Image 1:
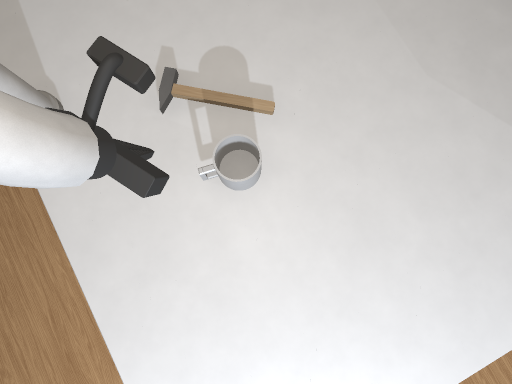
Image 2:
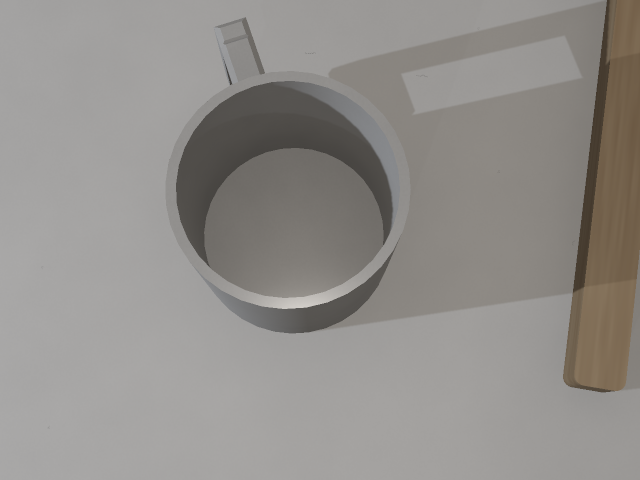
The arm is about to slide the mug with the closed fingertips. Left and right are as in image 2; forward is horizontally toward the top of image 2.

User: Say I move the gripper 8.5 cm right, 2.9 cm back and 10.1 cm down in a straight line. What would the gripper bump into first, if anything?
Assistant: Nothing
